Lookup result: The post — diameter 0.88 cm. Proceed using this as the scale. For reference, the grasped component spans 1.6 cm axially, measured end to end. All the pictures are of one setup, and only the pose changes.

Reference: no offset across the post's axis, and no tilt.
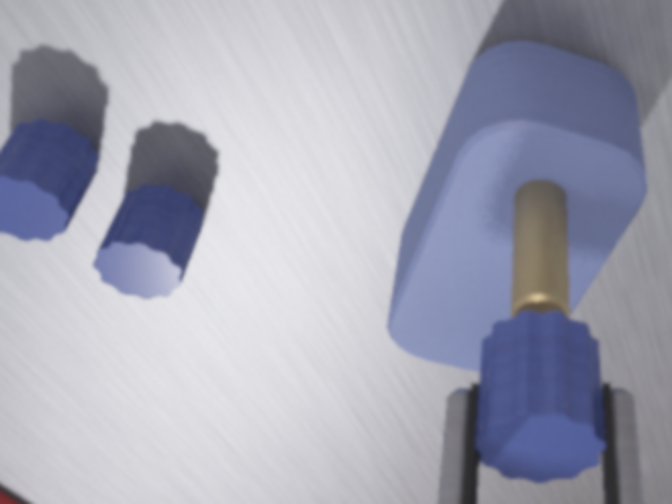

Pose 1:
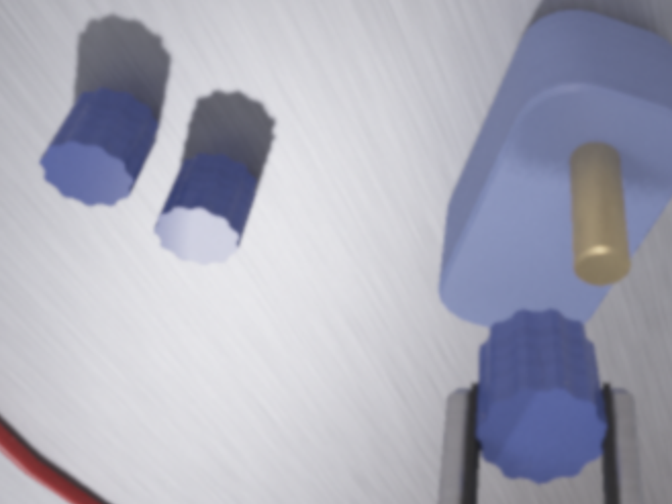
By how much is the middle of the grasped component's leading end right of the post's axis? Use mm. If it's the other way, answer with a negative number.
-10.0
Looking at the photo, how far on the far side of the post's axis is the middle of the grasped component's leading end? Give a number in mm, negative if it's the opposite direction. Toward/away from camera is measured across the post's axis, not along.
2.5
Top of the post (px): [602, 269]
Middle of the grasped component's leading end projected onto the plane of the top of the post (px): [537, 282]
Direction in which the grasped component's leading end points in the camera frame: [-0.04, -0.50, 0.87]

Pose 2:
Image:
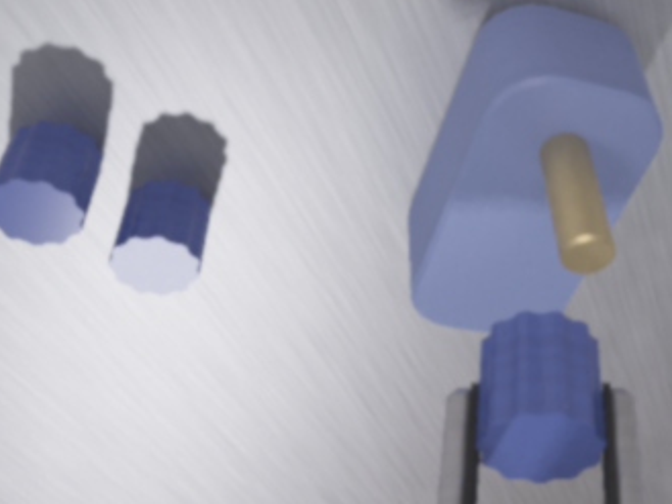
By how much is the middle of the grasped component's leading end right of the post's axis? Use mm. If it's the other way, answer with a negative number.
-9.7
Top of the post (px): [588, 257]
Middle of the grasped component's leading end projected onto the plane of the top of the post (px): [526, 269]
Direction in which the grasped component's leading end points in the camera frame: [-0.01, -0.68, 0.73]

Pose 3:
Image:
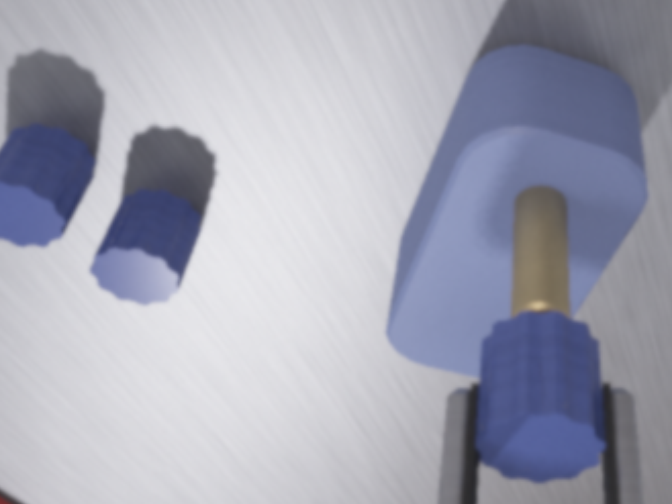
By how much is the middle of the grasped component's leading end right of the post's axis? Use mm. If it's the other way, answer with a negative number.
0.0
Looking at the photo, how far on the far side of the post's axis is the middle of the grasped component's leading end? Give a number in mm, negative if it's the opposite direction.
0.1
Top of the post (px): [540, 325]
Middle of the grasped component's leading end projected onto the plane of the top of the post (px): [540, 325]
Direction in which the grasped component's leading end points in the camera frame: [0.00, -0.68, 0.73]

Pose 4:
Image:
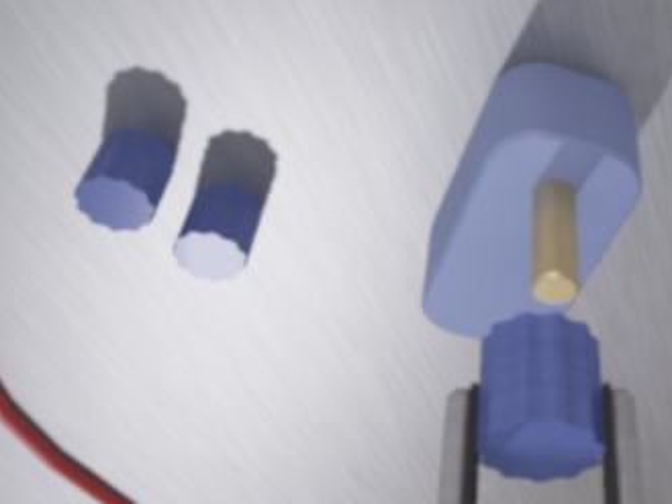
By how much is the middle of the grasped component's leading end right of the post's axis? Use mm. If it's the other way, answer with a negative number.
-2.5
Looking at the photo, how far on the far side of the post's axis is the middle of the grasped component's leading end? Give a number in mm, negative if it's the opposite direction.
-21.1
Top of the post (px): [555, 290]
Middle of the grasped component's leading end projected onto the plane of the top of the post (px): [540, 206]
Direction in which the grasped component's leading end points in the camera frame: [-0.01, -0.73, 0.69]

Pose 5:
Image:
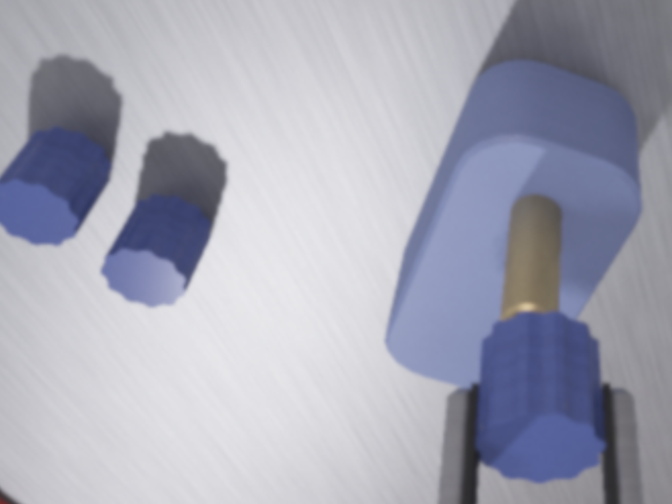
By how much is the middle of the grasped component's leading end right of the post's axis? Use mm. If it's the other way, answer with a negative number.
1.8
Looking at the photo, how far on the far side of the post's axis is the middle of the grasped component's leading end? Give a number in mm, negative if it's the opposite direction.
-1.8
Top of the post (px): [528, 327]
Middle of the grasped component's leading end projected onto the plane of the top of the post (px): [541, 320]
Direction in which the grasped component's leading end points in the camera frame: [0.00, -0.68, 0.73]

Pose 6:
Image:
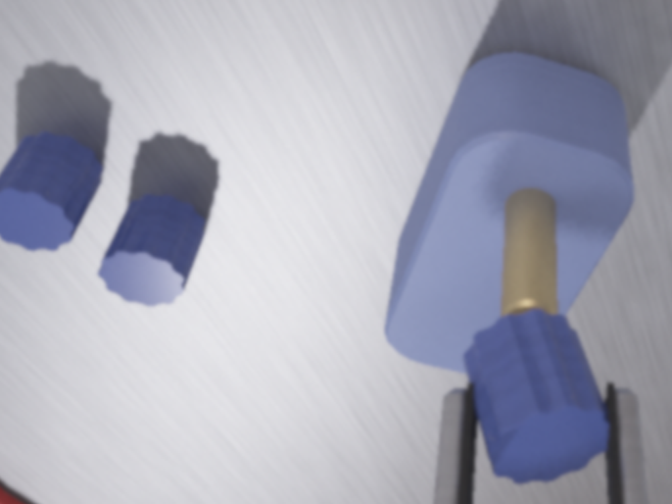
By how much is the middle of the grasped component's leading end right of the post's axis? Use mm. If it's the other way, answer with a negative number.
-1.2
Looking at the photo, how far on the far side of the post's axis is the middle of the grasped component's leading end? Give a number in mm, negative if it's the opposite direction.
-3.7
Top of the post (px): [529, 322]
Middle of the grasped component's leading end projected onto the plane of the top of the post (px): [521, 306]
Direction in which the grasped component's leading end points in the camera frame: [-0.26, -0.65, 0.71]

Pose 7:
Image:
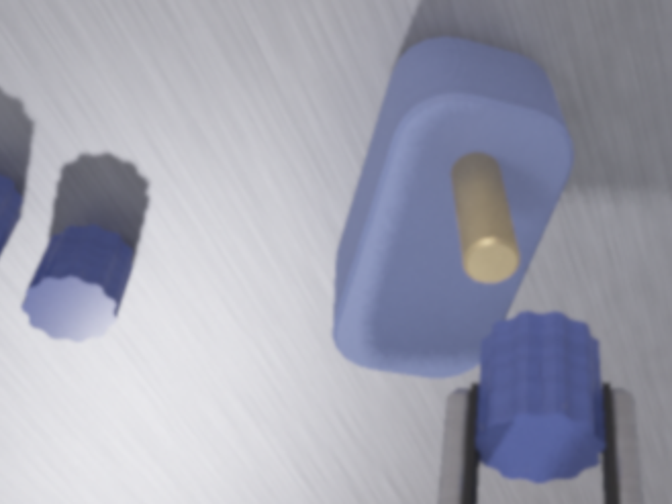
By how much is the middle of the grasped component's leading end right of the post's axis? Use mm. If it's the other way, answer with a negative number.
4.5
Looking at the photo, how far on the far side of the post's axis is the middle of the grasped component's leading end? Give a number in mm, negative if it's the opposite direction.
3.9
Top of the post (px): [492, 263]
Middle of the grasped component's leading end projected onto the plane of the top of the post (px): [524, 276]
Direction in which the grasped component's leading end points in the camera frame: [0.00, -0.68, 0.73]
